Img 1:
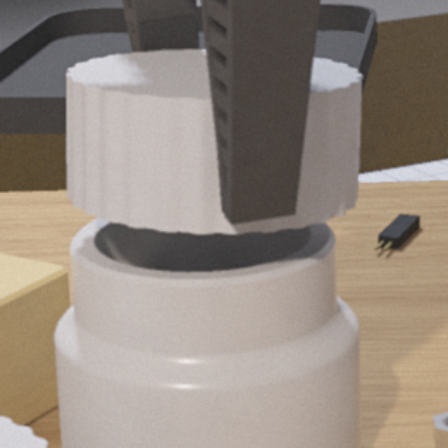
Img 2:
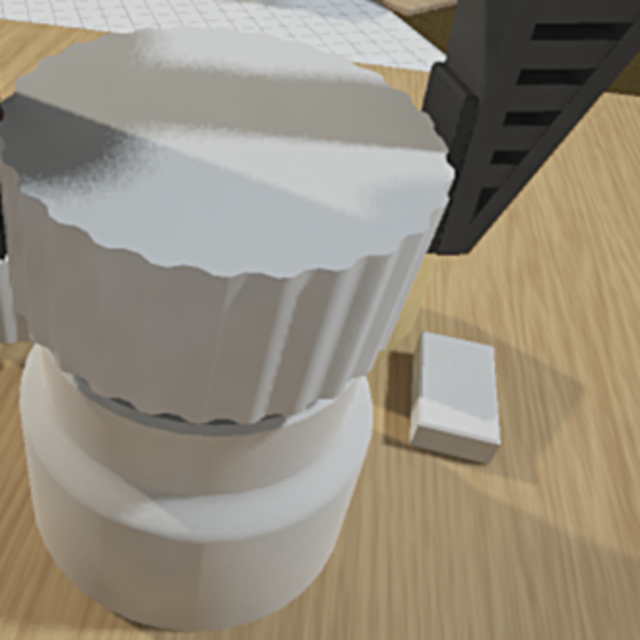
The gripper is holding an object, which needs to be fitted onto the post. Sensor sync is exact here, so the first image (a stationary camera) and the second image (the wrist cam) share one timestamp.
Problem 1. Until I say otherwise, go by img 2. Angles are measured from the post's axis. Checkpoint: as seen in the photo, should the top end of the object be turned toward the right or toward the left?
left
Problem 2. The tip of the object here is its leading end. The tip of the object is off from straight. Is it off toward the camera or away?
away
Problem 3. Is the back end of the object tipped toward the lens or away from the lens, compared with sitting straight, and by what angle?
Toward the lens, 3°
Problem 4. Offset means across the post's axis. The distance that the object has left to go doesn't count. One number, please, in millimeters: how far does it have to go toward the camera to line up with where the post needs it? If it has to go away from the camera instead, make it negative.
-2.2 mm
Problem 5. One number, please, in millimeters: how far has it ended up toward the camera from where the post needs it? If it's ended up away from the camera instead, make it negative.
+2.2 mm
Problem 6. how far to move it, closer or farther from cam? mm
farther, 2.2 mm
